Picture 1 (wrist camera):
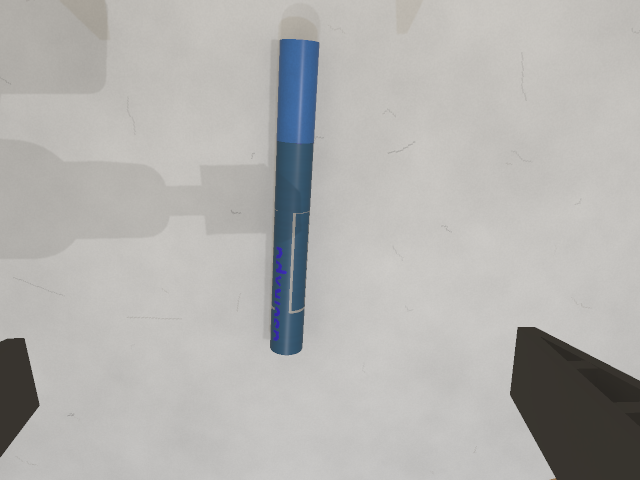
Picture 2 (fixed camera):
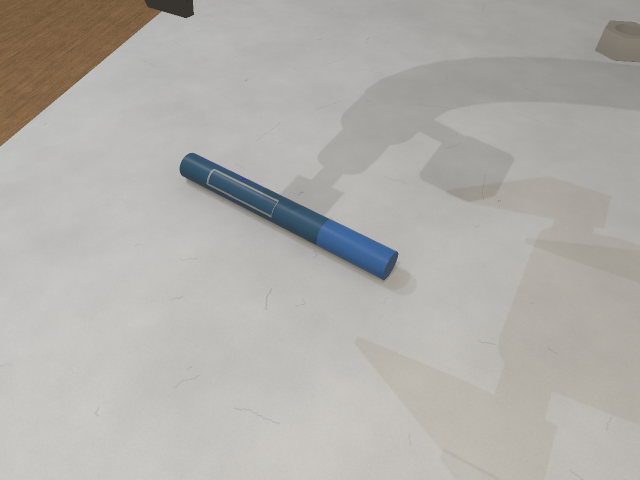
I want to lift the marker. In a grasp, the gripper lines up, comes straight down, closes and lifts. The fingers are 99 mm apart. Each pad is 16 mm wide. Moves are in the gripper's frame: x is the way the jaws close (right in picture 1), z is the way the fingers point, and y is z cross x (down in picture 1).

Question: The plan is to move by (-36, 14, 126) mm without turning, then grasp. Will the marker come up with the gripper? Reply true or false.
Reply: true

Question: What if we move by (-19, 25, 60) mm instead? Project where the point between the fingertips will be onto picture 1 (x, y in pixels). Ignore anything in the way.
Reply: (235, 334)

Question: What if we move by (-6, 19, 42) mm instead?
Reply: (268, 346)

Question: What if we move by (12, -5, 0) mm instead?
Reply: (333, 344)
